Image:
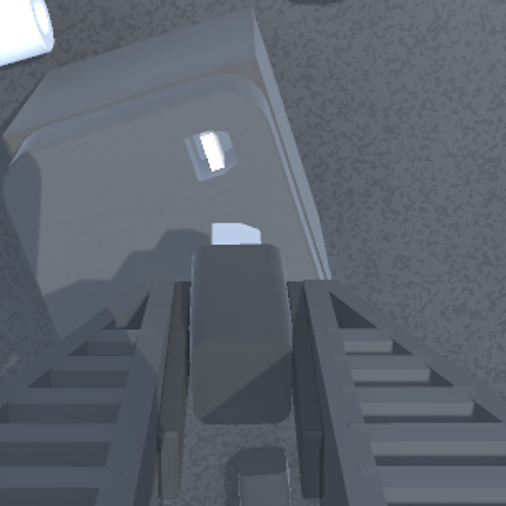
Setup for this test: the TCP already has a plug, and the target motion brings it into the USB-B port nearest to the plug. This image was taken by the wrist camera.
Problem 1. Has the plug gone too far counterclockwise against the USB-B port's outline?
No
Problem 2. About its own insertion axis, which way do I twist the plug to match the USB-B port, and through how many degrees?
Counterclockwise, through 17 degrees.
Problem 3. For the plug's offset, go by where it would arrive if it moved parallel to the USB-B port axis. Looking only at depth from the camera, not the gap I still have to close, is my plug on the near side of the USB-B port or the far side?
It's on the far side.
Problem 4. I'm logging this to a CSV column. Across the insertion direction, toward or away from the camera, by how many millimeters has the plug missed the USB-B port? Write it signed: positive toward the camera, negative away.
-7.6
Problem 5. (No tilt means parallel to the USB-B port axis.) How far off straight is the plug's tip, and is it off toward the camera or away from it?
3°, toward the camera
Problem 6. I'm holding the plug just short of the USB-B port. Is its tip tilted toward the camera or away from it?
Toward the camera.
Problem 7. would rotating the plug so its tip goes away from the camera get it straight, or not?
yes
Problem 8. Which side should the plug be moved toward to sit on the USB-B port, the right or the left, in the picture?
left
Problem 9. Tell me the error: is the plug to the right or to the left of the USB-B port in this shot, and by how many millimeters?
To the right, 4.4 millimeters
